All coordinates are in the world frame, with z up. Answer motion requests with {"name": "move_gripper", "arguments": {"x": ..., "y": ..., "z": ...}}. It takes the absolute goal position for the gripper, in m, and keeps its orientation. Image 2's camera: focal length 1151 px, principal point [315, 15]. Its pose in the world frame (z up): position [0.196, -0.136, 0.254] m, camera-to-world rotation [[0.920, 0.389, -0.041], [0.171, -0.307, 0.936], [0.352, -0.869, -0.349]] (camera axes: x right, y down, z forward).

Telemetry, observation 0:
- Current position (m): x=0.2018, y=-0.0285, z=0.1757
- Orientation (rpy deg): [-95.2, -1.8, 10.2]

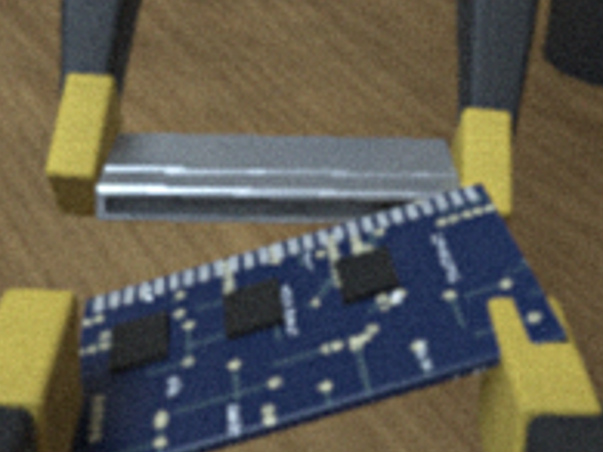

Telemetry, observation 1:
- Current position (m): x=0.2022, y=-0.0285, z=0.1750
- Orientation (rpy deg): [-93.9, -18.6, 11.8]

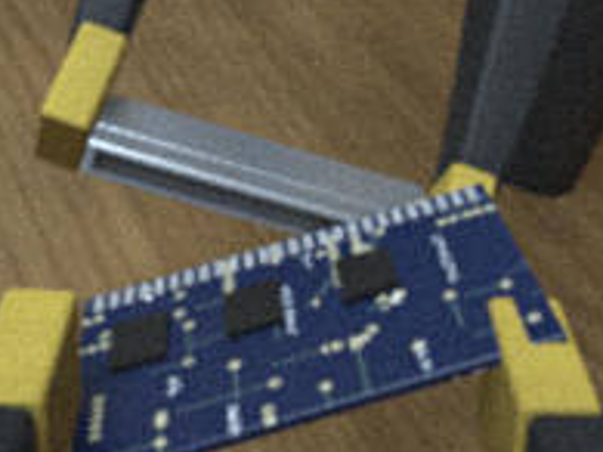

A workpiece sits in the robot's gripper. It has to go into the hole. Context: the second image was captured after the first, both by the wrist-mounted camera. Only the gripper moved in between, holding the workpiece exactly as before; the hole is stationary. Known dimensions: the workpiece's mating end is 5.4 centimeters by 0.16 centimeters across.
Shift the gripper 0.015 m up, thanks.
{"name": "move_gripper", "arguments": {"x": 0.2022, "y": -0.0285, "z": 0.1900}}
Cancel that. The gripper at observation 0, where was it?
x=0.2018, y=-0.0285, z=0.1757
